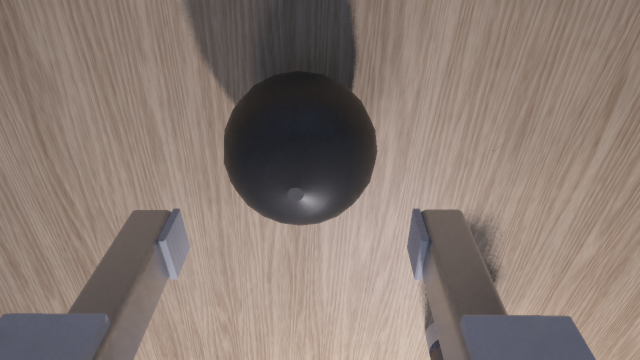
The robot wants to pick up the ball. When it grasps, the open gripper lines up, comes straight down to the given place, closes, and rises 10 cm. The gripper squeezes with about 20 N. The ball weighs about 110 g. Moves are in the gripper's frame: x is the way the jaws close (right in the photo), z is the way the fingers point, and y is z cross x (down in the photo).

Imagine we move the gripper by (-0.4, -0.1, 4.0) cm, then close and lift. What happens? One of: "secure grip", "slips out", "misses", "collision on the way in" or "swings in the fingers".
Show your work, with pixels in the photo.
Open fingertips: (204, 161) and (382, 160)
Their height above the table: 5.8 cm
Way in: clear.
The fingers overlap it by 1.2 cm from their tips.
They meet a corner or a slope.
That's too steep for friction to hold.
Answer: slips out
